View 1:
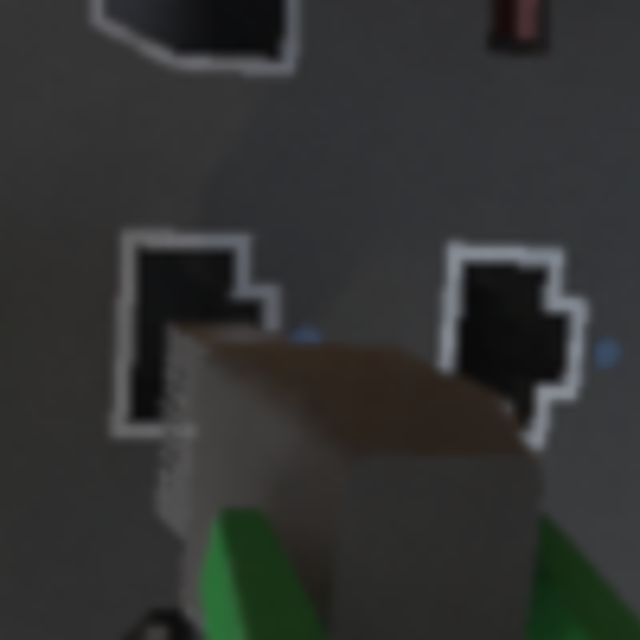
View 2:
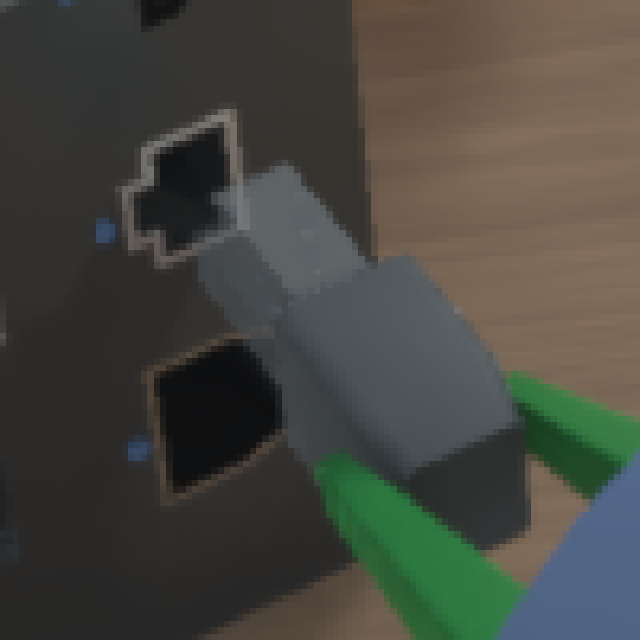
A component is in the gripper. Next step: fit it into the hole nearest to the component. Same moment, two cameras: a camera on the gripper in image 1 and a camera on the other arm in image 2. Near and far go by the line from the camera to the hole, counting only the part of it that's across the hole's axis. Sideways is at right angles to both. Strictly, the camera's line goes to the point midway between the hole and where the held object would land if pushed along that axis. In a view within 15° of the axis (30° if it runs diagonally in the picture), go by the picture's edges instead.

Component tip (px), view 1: (213, 419)
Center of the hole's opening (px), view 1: (181, 336)
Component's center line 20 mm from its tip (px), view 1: (328, 506)
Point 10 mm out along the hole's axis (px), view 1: (225, 365)
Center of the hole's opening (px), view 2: (194, 189)
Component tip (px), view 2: (256, 229)
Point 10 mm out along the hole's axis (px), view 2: (253, 261)
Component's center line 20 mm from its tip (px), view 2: (378, 385)
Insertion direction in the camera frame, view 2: [-0.47, -0.49, 0.73]
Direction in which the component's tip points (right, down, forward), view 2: [-0.45, -0.50, 0.74]
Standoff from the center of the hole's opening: 10.2 mm
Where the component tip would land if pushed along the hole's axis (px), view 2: (196, 156)
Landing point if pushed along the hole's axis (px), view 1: (171, 386)

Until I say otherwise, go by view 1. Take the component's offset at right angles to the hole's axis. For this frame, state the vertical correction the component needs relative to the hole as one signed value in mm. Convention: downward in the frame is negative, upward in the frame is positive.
+3.4 mm

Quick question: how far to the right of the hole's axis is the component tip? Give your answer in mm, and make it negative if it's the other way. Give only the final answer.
-0.5
